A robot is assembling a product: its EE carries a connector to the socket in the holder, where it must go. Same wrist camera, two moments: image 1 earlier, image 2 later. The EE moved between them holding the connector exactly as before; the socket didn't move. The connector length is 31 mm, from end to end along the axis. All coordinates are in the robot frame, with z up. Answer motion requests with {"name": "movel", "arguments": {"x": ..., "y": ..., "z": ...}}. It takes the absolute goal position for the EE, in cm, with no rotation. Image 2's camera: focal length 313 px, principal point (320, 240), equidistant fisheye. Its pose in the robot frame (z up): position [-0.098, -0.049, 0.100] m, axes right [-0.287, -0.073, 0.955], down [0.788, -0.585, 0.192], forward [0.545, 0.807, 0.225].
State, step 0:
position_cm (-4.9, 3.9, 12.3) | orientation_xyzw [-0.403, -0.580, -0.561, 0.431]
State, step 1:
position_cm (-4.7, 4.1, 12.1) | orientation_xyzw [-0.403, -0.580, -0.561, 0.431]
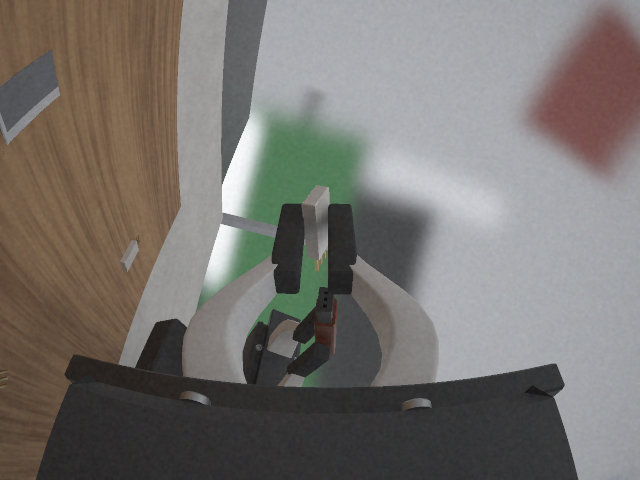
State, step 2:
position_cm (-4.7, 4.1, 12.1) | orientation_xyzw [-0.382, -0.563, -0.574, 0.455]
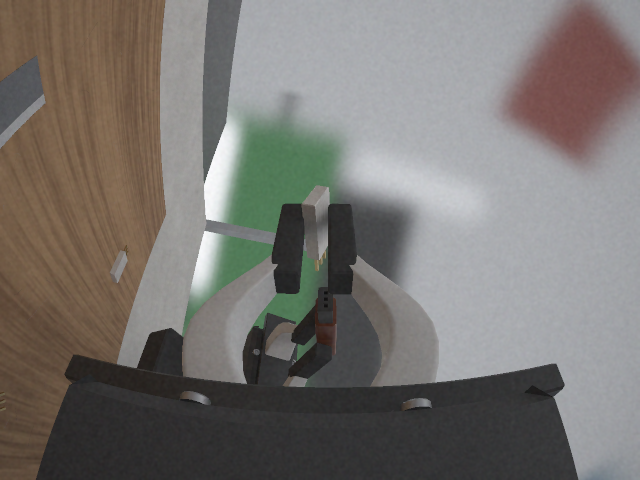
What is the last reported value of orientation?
[-0.382, -0.563, -0.574, 0.455]

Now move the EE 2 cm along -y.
{"name": "movel", "arguments": {"x": -4.7, "y": 2.1, "z": 12.1}}
